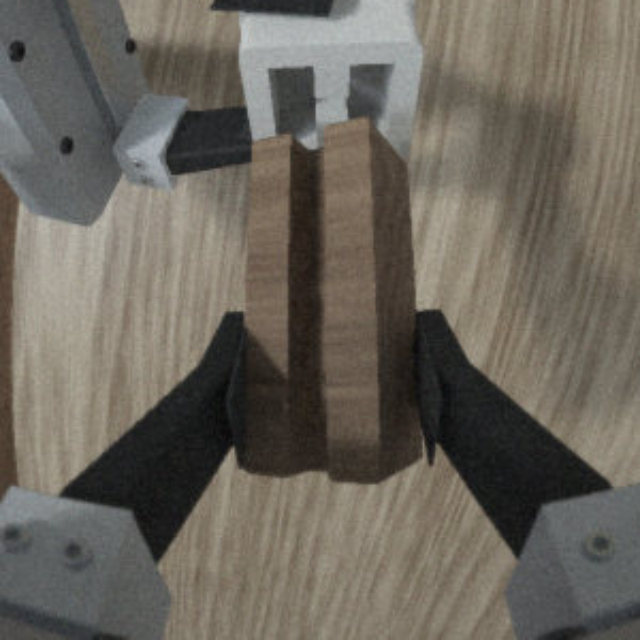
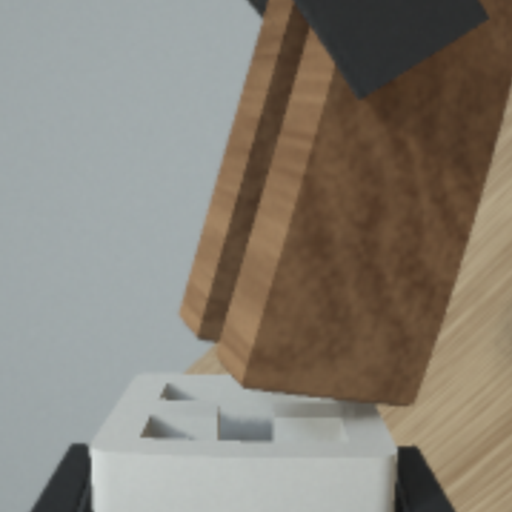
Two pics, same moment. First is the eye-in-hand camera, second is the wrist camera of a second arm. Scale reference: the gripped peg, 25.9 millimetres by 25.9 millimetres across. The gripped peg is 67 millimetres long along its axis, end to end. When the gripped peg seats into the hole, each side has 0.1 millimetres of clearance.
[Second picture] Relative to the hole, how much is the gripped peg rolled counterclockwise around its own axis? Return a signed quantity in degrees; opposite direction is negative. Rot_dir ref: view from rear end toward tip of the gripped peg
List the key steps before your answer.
Across its tip, its midline runs from (210, 352) to (359, 374)
Matched to the hole, that would run from (205, 340) to (370, 386)
So it's rolled about 24° counterclockwise
=> 24

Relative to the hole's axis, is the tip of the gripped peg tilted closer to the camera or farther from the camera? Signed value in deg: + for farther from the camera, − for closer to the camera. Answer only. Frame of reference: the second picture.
2

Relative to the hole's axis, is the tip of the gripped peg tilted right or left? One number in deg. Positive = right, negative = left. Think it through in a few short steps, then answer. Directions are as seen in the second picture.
Tip at (289, 364)
30 mm back along its center line: (351, 156)
If it were straight, that would be at (292, 148)
The difference has a component of 58.9 px right
At about 7.33 px/mm, that's 58.9 / 7.33 = 8.0 mm
Its rear end leans asin(8.0 / 30) = 15° that way, so its tip points left
=> -15

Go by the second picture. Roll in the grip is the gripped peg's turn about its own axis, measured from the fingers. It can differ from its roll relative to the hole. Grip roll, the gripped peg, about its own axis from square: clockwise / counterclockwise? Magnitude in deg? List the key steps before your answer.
Across its tip, its midline runs from (210, 352) to (359, 374)
Square in the fingers, that would run from (205, 340) to (370, 386)
So it's rolled about 24° counterclockwise
=> counterclockwise, 24 deg

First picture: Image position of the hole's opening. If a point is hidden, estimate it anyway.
(332, 110)

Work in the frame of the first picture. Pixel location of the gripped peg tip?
(333, 151)

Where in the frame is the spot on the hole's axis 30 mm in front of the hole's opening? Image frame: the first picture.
(340, 226)

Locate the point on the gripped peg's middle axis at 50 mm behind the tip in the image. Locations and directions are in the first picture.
(337, 385)

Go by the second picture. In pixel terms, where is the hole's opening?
(246, 409)

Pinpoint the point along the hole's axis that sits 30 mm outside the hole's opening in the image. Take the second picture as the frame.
(248, 197)

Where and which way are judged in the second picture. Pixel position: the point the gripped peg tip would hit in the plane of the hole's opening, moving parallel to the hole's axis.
(287, 410)

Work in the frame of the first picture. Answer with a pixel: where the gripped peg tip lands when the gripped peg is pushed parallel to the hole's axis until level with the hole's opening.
(332, 128)

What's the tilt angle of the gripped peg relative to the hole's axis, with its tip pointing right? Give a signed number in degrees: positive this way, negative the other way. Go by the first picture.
3

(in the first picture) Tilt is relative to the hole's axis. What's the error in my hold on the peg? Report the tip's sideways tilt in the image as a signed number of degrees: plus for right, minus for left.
3°
